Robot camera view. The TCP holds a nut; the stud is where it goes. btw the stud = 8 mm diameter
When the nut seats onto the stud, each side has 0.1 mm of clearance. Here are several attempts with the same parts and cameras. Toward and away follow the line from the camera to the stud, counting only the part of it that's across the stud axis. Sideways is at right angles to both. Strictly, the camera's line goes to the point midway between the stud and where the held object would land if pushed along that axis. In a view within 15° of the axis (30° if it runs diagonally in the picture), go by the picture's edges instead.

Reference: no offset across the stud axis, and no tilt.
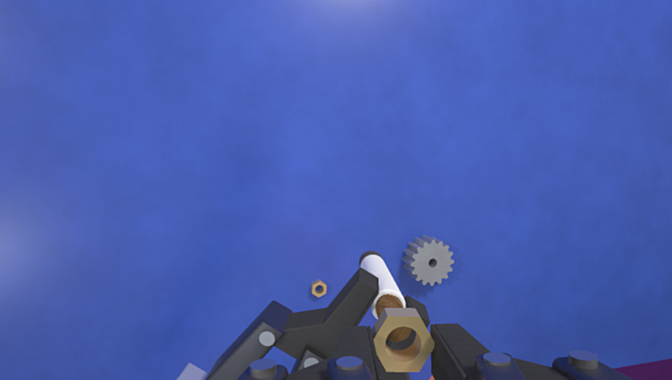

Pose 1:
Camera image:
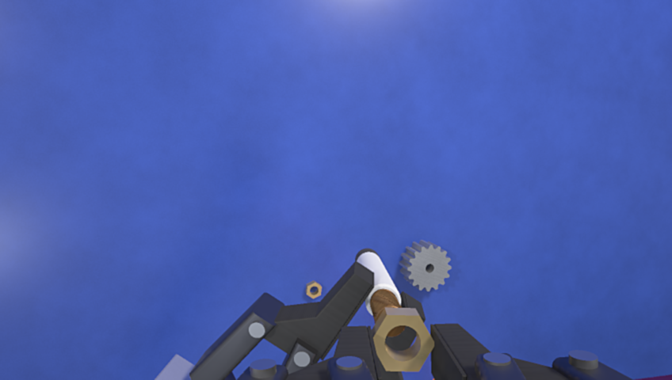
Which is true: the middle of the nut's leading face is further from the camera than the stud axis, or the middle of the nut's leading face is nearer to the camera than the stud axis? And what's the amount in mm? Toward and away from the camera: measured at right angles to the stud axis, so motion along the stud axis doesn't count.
further, 3.4 mm
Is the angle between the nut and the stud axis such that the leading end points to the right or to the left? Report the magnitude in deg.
right, 1.2°
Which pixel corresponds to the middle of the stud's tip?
(391, 321)
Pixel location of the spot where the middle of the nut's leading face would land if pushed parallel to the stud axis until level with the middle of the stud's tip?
(399, 333)

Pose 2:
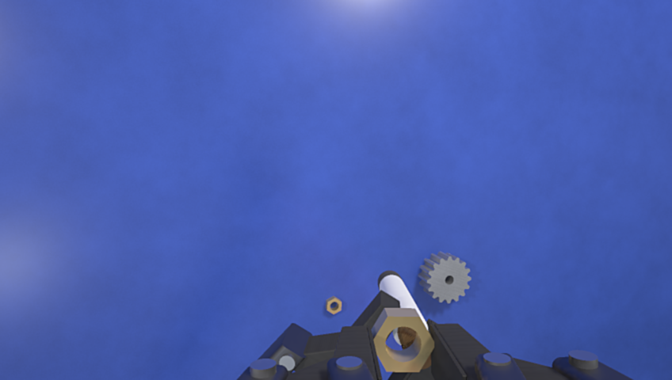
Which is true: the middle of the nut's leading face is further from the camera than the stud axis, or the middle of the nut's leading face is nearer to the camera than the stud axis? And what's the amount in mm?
nearer, 7.3 mm
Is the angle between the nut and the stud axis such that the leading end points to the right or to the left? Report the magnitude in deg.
left, 0.9°
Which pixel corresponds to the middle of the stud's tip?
(420, 354)
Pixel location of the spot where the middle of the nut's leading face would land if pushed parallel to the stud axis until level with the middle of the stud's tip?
(398, 331)

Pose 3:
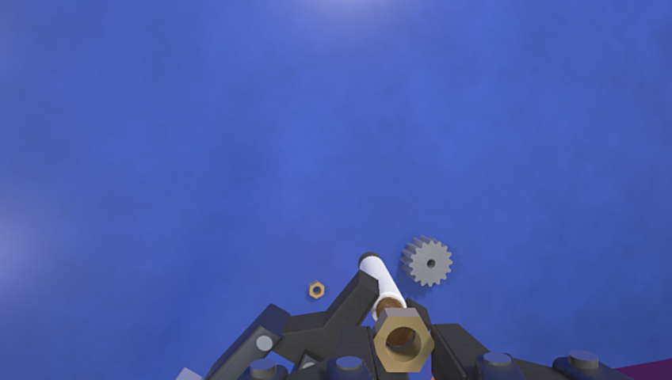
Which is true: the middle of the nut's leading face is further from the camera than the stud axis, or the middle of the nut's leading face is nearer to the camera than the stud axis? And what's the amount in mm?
0.0 mm
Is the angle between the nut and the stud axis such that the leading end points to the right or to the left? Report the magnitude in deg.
left, 0.4°
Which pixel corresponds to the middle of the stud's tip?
(398, 331)
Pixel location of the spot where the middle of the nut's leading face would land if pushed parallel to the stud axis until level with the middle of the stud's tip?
(398, 331)

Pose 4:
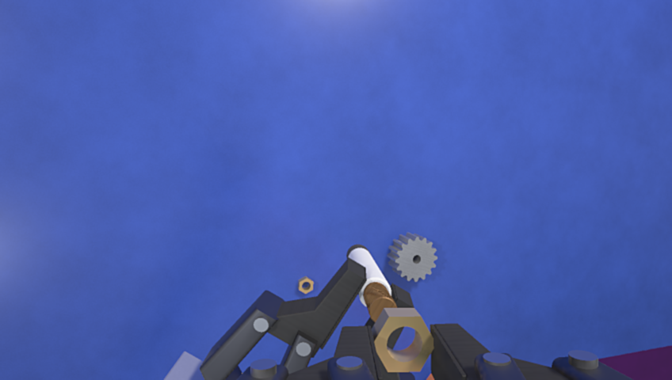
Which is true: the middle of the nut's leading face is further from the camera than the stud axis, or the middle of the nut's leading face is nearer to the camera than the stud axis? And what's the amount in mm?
further, 2.1 mm
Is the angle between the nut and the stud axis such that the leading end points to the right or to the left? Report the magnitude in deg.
left, 1.9°
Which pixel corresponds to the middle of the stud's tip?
(383, 311)
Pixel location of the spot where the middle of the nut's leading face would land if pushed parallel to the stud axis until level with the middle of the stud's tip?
(389, 316)

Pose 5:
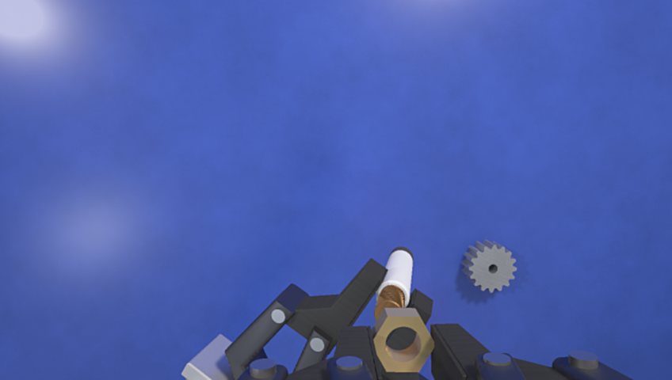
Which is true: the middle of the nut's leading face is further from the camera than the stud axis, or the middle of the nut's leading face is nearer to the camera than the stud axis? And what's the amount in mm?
further, 0.8 mm
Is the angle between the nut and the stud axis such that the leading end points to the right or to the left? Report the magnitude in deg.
left, 10.7°
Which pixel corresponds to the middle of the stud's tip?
(388, 314)
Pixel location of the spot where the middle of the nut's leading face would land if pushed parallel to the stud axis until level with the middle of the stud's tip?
(400, 320)

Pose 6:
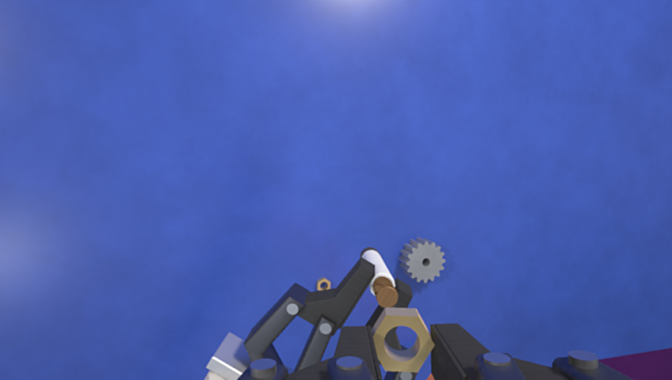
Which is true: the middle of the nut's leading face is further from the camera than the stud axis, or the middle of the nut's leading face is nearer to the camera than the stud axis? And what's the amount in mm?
nearer, 5.2 mm
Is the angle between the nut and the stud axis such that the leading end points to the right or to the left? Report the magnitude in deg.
right, 4.3°
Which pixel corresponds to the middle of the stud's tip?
(387, 297)
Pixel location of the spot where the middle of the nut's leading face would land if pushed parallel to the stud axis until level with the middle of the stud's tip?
(380, 284)

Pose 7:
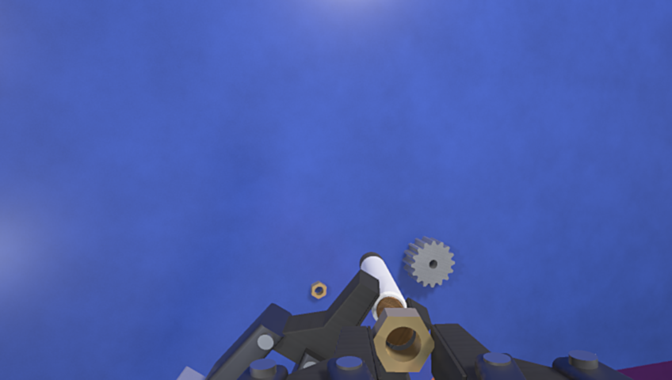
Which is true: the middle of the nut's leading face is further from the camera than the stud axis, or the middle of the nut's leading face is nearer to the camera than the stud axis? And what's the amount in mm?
0.0 mm
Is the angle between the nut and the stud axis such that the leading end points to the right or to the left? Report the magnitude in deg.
right, 0.1°
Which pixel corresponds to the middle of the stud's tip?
(397, 330)
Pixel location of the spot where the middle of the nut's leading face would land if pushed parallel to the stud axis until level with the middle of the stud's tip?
(398, 330)
